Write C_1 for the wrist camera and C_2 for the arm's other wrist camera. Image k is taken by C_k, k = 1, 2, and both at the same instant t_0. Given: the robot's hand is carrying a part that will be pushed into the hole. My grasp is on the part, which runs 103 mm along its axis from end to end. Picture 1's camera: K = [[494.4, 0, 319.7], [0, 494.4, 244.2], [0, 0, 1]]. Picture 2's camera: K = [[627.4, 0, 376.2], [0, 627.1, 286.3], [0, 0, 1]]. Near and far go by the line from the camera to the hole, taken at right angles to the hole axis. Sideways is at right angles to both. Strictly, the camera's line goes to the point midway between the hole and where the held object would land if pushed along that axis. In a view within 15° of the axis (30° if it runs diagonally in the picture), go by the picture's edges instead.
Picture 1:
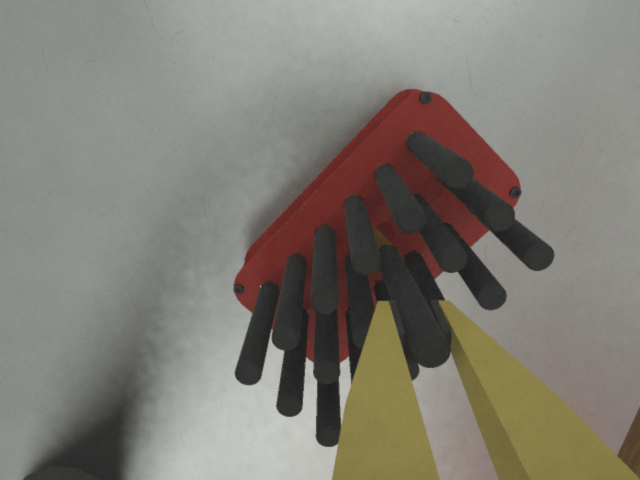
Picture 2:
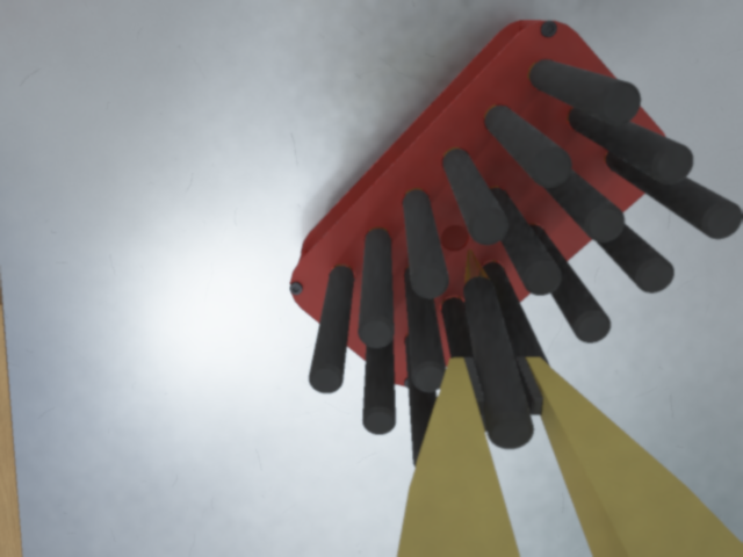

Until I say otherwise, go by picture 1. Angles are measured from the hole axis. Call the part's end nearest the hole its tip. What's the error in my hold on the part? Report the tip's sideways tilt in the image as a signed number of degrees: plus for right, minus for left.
-3°
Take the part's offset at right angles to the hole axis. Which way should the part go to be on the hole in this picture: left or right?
right
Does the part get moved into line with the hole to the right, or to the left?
right
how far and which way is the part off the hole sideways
3.5 mm left
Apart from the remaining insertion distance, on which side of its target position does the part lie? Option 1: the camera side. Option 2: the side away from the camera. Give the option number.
1
